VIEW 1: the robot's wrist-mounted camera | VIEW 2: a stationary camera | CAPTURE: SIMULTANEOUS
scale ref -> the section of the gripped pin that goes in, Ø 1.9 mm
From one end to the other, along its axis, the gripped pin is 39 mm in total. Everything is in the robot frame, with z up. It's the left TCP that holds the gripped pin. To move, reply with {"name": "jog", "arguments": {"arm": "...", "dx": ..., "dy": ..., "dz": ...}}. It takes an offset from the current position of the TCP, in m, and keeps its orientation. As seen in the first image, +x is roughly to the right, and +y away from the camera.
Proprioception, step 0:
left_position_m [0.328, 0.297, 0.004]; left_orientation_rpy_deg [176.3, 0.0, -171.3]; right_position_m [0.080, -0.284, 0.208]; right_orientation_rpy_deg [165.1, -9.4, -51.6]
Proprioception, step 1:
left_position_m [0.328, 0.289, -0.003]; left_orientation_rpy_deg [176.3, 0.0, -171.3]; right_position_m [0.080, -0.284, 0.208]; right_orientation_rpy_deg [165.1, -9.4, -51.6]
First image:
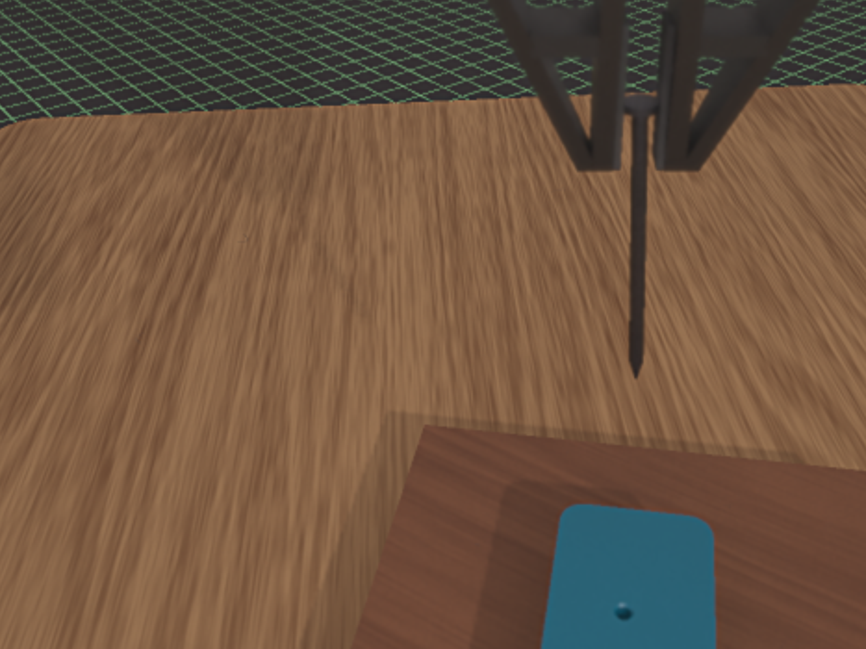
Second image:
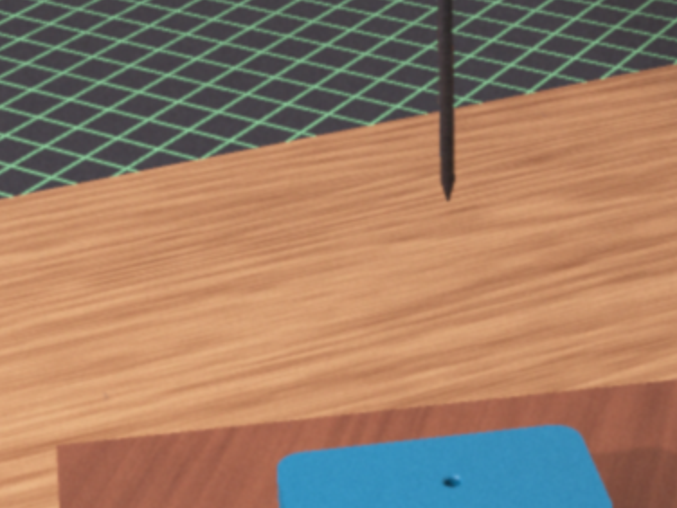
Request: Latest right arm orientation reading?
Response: [165.1, -9.4, -51.6]

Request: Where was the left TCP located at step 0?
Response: [0.328, 0.297, 0.004]

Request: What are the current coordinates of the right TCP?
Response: [0.080, -0.284, 0.208]

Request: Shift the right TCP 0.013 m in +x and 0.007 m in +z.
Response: {"name": "jog", "arguments": {"arm": "right", "dx": 0.013, "dy": 0.000, "dz": 0.007}}

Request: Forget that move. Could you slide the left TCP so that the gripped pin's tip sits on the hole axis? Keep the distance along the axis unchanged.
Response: {"name": "jog", "arguments": {"arm": "left", "dx": 0.000, "dy": 0.000, "dz": 0.000}}
